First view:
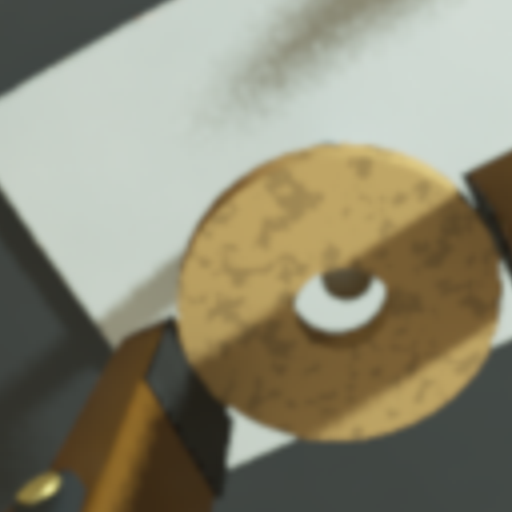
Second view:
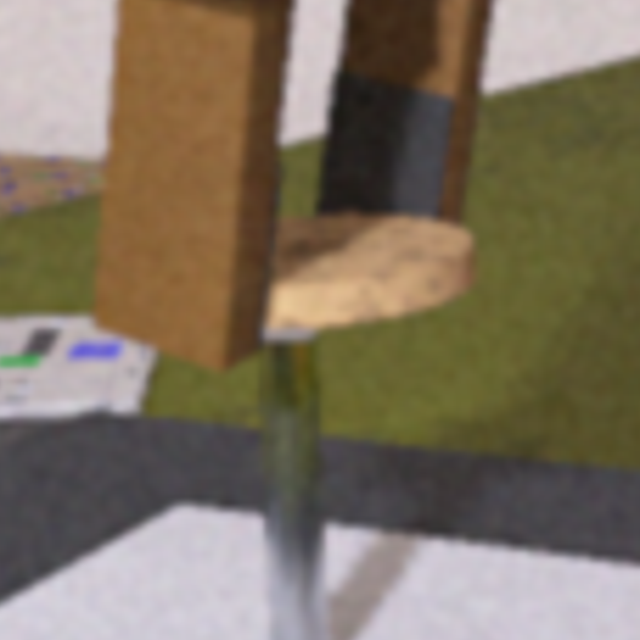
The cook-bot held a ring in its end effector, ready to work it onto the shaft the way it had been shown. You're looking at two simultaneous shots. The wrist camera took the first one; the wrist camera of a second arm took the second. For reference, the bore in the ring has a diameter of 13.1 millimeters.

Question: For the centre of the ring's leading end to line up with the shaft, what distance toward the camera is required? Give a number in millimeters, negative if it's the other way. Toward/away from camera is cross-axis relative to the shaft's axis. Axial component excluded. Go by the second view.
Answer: -0.2
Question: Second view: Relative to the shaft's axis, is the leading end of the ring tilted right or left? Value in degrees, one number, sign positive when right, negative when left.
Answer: 1
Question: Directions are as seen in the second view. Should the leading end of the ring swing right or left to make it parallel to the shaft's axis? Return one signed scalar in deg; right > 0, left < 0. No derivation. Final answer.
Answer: -1
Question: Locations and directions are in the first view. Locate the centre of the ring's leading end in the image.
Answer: [338, 290]
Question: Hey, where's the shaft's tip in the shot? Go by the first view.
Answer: [347, 278]
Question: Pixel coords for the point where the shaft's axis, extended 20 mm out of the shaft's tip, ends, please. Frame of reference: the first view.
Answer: [359, 350]
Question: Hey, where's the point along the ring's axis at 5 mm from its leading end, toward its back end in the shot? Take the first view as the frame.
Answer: [342, 308]
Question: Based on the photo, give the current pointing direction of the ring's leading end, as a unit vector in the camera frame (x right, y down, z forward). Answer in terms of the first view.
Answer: [-0.09, -0.45, 0.89]
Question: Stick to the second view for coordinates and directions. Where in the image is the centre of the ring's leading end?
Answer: [301, 288]
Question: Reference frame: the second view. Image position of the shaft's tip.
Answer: [286, 333]
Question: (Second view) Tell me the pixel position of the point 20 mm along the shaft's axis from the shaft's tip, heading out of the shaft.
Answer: [280, 184]
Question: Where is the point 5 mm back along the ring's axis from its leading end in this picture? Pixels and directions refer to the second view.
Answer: [298, 251]
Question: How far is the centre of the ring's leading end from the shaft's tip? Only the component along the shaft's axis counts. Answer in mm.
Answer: 6.0 mm
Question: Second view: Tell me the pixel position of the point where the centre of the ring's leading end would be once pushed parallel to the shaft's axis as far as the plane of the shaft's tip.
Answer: [302, 333]
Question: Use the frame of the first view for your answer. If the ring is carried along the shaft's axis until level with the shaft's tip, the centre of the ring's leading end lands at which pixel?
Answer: [335, 271]
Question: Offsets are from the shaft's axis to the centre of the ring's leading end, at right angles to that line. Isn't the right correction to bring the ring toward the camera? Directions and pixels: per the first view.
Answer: No
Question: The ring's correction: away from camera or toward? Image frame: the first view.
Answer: Away from the camera.
